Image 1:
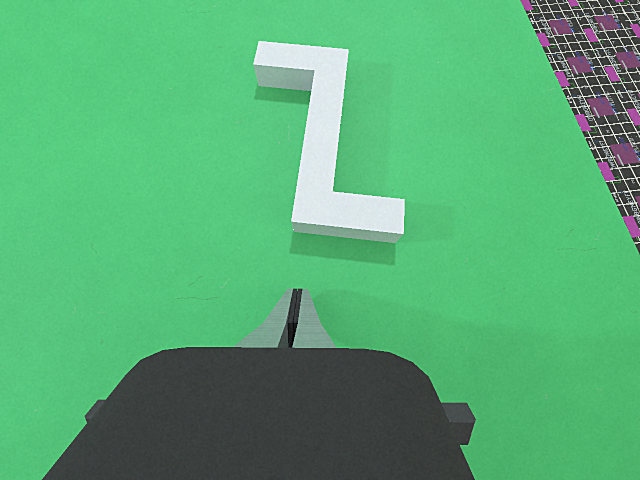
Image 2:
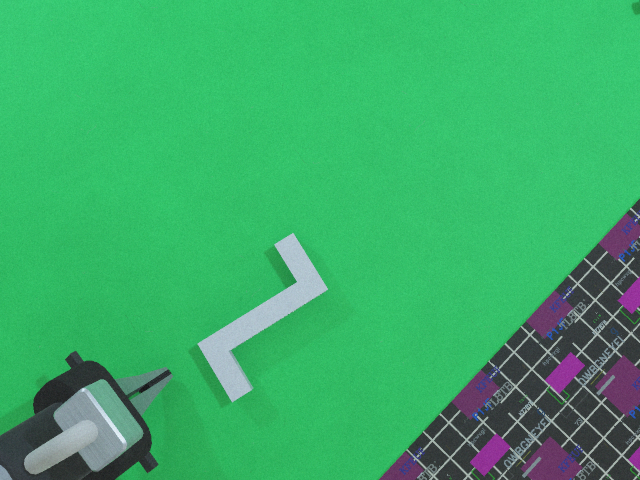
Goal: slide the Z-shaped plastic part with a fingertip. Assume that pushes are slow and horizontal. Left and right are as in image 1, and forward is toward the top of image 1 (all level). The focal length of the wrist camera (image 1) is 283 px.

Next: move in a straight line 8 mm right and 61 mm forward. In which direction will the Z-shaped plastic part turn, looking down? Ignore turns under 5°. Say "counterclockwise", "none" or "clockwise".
none

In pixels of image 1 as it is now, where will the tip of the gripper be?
[314, 187]

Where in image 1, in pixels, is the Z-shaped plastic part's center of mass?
[322, 135]

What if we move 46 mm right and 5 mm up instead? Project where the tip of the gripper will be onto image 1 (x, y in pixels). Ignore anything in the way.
[395, 300]

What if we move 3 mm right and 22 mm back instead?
[304, 349]
